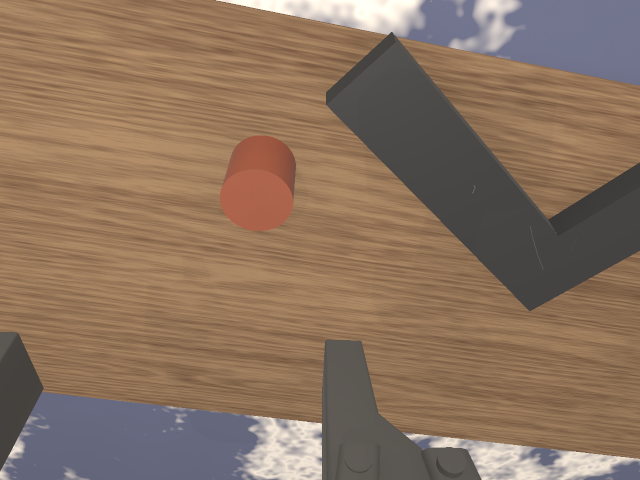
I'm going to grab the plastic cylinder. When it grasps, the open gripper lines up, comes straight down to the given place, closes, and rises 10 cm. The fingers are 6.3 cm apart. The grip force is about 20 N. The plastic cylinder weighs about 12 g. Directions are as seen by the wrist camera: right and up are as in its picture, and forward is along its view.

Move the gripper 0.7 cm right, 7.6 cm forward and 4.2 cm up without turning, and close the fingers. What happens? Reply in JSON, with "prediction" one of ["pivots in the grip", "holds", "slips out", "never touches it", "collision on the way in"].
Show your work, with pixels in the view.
Open fingertips: (169, 197) and (341, 202)
Their height above the table: 1.8 cm
Way in: clear.
The fingers overlap it by 0.8 cm from their tips.
Width at the pads: 2.4 cm
Once gripped, the pads press on it head-on.
Weight: about 12 g
Center of mass: (260, 182), 0.5 cm horizontally from the middle of where it's gripped
The pads can hold that.
Answer: {"prediction": "holds"}
